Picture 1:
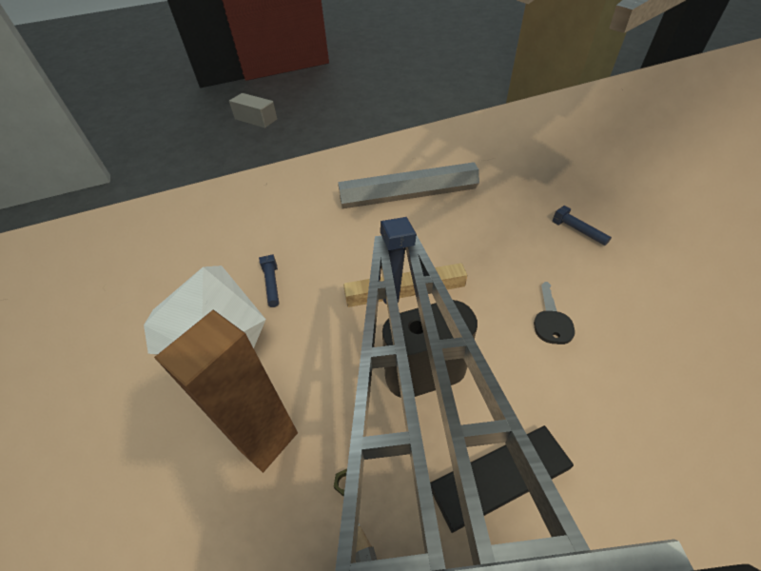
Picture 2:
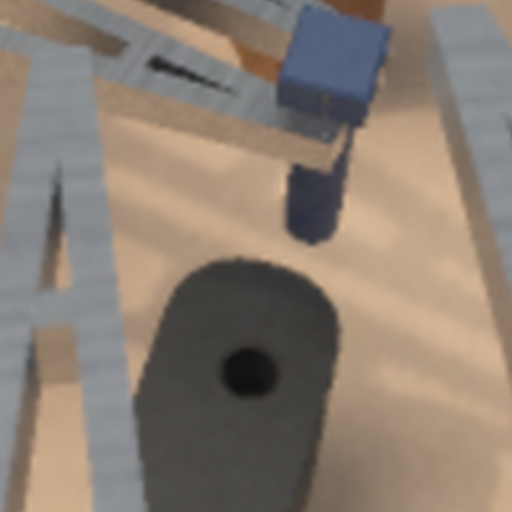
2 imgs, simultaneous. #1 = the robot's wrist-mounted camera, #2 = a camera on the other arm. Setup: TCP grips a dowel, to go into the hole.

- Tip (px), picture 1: [391, 299]
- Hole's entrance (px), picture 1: [417, 326]
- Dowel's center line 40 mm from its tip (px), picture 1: [398, 227]
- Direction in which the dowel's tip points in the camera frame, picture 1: [-0.04, 0.67, 0.74]
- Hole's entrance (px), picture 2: [250, 369]
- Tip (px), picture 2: [311, 219]
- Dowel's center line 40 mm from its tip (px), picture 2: [335, 52]
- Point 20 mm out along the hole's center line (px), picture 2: [260, 294]
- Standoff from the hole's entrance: 21.4 mm
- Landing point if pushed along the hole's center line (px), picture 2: [297, 303]
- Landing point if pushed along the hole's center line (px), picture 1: [391, 327]
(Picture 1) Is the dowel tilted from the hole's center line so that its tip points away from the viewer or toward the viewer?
Toward
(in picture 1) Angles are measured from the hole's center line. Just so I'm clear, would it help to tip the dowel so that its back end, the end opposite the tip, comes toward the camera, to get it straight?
Yes
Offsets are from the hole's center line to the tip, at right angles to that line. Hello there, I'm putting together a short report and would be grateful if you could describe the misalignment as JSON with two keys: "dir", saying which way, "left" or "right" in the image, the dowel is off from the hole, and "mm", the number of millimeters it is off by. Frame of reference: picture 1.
{"dir": "left", "mm": 12.1}
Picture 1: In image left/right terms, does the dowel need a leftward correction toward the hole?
No
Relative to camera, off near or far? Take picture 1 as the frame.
Near
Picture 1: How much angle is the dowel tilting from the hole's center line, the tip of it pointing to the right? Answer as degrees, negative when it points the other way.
-4.9
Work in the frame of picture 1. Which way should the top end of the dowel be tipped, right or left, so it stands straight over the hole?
It should be tipped left.
